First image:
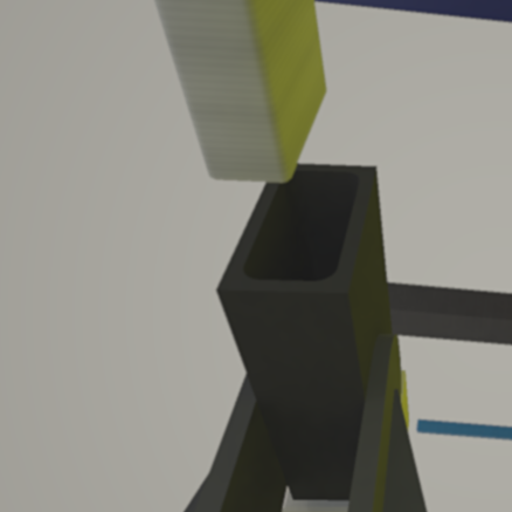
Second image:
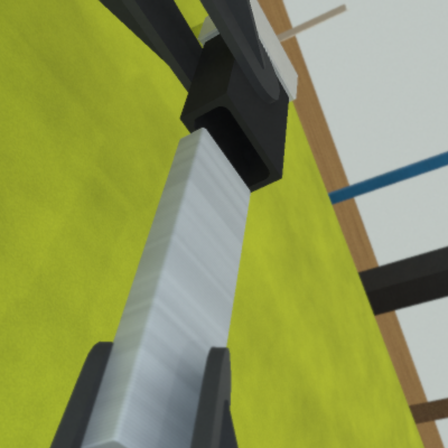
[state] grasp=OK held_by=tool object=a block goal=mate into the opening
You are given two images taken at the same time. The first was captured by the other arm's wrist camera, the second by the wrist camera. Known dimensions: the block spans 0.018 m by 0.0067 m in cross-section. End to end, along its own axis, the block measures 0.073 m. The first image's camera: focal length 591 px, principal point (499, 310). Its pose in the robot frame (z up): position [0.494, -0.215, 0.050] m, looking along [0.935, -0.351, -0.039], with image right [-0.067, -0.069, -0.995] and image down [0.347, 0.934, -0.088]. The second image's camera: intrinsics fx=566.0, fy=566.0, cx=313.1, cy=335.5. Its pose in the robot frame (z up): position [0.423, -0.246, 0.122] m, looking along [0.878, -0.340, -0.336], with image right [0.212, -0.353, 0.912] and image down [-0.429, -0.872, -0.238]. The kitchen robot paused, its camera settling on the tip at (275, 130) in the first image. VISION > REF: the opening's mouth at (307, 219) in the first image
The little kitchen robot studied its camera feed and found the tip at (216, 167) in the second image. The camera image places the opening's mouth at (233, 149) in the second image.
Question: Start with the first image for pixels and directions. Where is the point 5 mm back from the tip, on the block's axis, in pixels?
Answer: (263, 77)

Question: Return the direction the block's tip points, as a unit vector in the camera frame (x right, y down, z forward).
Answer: [-0.07, 0.72, 0.69]

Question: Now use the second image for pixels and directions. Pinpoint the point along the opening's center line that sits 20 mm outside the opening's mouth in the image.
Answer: (223, 200)

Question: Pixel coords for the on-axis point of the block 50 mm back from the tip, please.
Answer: (174, 343)

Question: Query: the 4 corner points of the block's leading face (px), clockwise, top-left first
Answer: (178, 139), (204, 125), (252, 192), (227, 203)

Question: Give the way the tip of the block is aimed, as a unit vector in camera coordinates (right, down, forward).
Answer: [0.02, -0.76, 0.65]

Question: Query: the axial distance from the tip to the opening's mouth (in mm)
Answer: 13 mm

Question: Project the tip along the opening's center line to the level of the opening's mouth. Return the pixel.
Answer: (223, 135)

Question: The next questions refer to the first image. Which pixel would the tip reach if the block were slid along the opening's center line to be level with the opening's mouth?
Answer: (299, 241)

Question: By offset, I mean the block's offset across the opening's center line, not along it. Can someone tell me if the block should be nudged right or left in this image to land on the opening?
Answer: It should be nudged right.

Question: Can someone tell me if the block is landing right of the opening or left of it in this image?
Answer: It's landing left of it.

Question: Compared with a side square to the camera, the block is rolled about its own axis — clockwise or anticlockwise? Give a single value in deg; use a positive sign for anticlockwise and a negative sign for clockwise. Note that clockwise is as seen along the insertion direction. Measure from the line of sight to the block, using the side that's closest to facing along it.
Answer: -19

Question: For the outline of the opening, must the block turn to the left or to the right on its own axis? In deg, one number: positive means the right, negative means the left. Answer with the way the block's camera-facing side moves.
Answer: 0

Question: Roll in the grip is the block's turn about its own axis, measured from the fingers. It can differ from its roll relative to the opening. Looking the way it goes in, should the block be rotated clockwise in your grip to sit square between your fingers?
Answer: Yes

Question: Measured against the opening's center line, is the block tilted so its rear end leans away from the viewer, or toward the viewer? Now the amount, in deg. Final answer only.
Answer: 0°

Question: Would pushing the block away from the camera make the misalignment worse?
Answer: No

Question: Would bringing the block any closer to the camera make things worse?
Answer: Yes
